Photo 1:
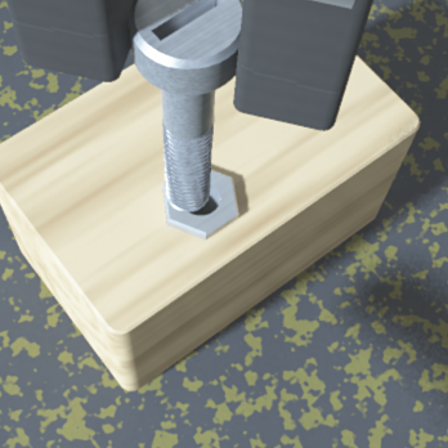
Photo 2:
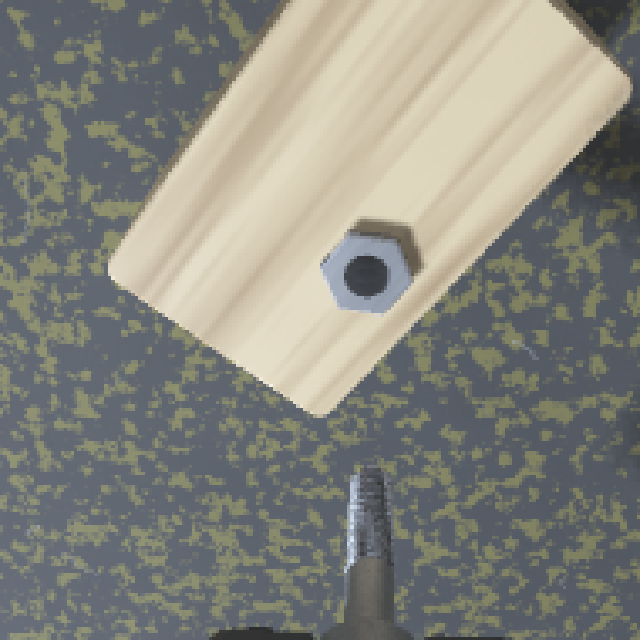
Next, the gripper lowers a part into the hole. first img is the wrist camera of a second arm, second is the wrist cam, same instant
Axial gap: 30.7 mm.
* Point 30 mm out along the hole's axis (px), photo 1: (205, 97)
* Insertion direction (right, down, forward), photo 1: [-0.03, 0.39, 0.92]
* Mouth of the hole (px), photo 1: (200, 198)
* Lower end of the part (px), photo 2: (372, 483)
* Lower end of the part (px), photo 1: (187, 193)
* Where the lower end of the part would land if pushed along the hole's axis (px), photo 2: (374, 367)
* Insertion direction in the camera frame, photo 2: [0.04, -0.57, 0.82]
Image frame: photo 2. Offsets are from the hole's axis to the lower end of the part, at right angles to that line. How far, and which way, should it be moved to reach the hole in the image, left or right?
1.7 mm left
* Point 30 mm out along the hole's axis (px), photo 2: (362, 378)
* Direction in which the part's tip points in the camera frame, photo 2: [0.05, -0.57, 0.82]
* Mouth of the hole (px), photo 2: (366, 276)
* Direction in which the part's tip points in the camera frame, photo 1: [-0.02, 0.38, 0.92]
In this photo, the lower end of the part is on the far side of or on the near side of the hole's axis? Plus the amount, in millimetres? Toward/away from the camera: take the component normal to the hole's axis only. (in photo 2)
Far side, 15.9 mm
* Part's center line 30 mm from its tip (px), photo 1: (188, 49)
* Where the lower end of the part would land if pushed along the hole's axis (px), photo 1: (186, 280)
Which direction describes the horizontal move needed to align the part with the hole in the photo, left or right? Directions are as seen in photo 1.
Right
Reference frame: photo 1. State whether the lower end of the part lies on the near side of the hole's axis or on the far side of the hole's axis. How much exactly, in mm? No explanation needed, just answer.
Near side, 15.9 mm
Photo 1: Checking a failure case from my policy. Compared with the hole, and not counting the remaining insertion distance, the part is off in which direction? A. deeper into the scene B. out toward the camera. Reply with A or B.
B
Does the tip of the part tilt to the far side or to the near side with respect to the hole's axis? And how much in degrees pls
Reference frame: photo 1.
0 deg
